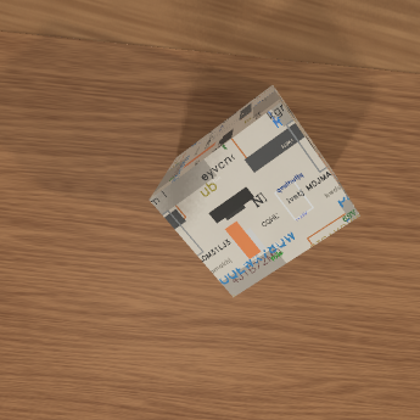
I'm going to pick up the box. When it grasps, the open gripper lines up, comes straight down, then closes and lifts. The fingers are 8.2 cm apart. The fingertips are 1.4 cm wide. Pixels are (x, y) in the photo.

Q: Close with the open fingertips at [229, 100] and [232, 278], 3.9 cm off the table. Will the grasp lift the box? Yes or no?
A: Yes
